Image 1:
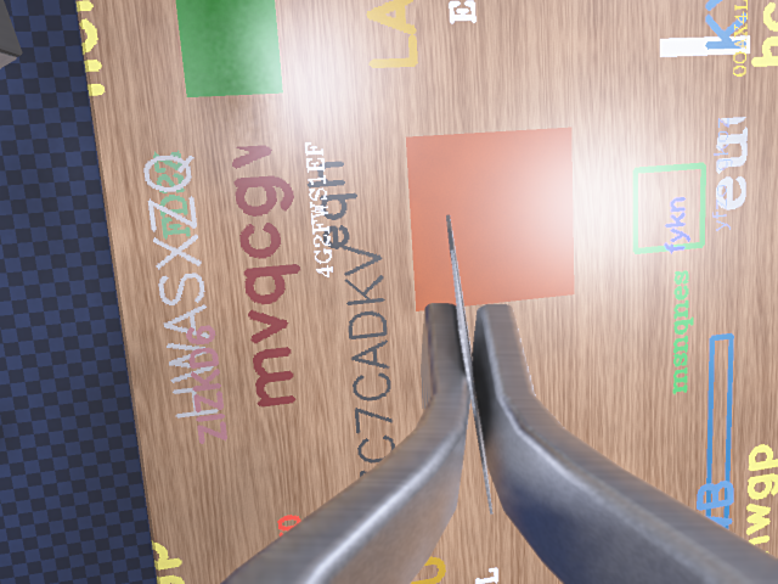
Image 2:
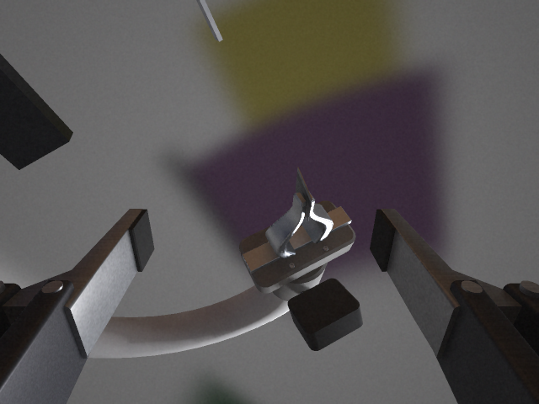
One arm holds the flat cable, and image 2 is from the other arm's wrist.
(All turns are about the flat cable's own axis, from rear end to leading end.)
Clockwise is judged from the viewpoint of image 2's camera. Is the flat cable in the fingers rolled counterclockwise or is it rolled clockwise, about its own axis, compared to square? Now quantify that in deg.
Clockwise, 12°
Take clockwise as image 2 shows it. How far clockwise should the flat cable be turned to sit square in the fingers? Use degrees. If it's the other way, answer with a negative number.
-12
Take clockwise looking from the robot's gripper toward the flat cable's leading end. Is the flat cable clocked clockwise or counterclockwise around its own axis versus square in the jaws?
Counterclockwise
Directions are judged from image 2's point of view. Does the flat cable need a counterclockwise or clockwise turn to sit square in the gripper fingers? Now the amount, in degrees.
Counterclockwise, 12°
